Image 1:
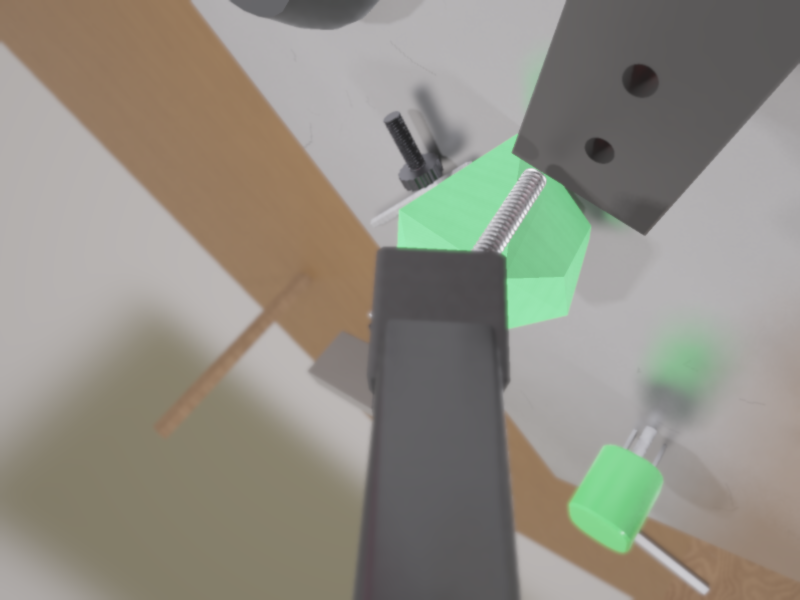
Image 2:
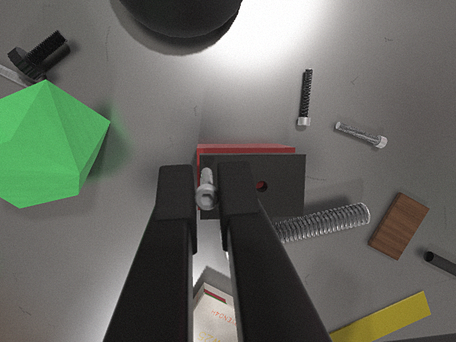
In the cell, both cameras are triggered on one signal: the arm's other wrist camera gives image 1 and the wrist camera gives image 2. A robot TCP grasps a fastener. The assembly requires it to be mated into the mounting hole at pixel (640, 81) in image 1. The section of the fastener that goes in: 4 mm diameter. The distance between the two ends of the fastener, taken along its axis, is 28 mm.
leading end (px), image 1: (535, 177)
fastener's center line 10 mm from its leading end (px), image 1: (504, 224)
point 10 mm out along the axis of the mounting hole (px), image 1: (599, 133)
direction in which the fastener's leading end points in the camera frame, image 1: [0.53, -0.77, 0.34]
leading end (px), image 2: (206, 172)
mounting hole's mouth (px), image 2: (261, 186)
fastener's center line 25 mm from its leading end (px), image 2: (206, 195)
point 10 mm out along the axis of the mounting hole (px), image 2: (267, 192)
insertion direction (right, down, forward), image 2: [-0.10, -0.15, 0.98]
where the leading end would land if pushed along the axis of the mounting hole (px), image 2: (206, 171)
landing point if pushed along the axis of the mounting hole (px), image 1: (546, 164)

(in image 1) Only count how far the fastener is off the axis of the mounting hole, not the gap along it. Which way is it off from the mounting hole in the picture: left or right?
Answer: Left

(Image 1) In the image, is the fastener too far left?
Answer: Yes

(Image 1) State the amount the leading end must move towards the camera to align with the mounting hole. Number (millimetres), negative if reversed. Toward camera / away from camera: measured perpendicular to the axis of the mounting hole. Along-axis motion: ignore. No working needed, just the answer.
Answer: 21

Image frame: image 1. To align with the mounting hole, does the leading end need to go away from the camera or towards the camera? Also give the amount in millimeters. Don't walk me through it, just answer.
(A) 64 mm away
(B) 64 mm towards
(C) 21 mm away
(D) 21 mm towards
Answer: D

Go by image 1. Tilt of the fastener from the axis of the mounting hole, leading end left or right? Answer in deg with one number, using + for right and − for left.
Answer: -5
